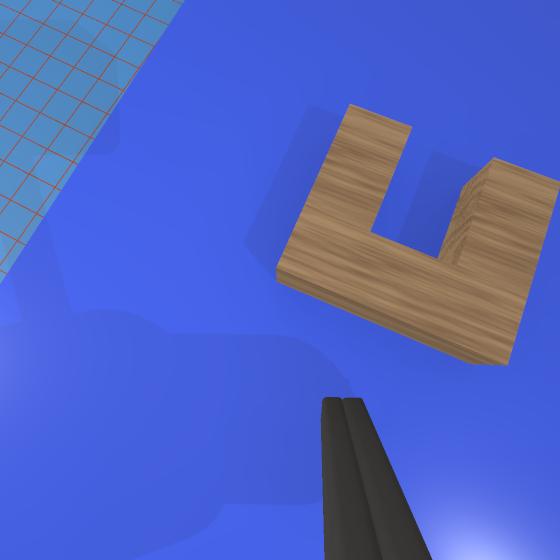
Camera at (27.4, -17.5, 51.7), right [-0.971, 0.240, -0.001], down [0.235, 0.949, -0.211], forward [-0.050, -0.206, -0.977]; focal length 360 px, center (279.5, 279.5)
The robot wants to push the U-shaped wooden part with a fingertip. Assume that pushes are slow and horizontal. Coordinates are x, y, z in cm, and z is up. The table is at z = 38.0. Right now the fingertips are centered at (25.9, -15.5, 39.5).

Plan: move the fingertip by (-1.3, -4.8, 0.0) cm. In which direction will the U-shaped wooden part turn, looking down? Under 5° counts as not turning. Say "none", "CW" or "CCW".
CW
